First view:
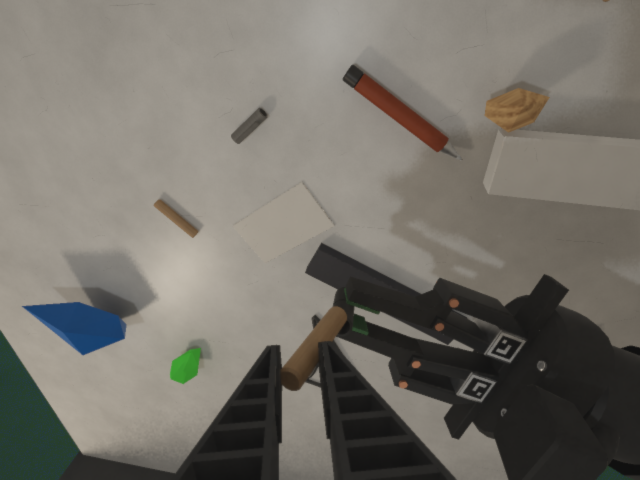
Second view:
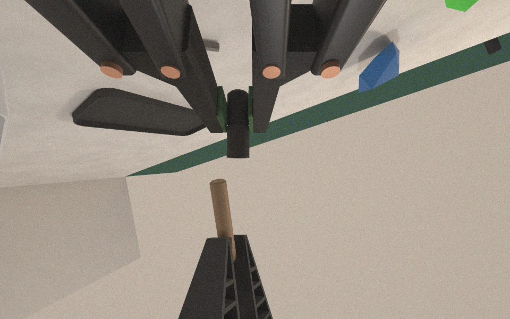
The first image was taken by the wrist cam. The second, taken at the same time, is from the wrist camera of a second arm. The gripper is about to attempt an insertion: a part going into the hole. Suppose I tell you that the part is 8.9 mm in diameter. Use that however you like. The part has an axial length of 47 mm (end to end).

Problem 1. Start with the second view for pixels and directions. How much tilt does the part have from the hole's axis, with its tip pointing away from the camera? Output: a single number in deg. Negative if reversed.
-13
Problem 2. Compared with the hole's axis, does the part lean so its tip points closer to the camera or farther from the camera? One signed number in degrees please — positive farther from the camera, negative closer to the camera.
-13
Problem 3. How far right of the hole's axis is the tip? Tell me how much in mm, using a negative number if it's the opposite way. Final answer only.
-10.5
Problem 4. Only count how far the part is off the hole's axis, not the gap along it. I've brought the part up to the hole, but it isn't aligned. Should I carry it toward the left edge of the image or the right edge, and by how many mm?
The right edge, 10.5 mm
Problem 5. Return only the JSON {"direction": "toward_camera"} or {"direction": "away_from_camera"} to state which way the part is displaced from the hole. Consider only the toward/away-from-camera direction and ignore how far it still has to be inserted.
{"direction": "away_from_camera"}
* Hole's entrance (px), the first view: x=340, y=326
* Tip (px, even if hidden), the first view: x=337, y=314
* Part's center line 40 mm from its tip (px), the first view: x=298, y=367
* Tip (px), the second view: x=217, y=180
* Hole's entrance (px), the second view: x=238, y=157
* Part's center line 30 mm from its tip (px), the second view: x=225, y=231
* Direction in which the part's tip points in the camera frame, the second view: [-0.10, -0.98, -0.17]
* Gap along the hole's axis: 12.0 mm
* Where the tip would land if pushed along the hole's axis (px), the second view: x=217, y=158
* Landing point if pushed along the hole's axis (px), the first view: x=340, y=302
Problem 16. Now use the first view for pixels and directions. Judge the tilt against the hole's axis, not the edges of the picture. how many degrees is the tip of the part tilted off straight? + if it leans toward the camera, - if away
+2°
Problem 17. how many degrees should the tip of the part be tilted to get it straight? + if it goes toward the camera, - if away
-2°
